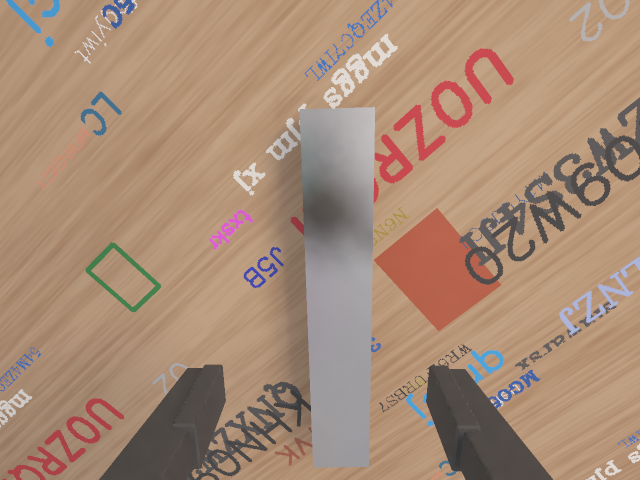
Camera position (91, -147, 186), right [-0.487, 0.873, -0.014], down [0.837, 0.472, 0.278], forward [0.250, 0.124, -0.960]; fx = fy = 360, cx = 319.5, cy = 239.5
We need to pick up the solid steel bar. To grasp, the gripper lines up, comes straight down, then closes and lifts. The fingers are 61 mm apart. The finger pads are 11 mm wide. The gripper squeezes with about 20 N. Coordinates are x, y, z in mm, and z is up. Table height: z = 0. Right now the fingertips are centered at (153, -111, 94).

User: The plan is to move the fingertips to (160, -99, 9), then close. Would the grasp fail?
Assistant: No
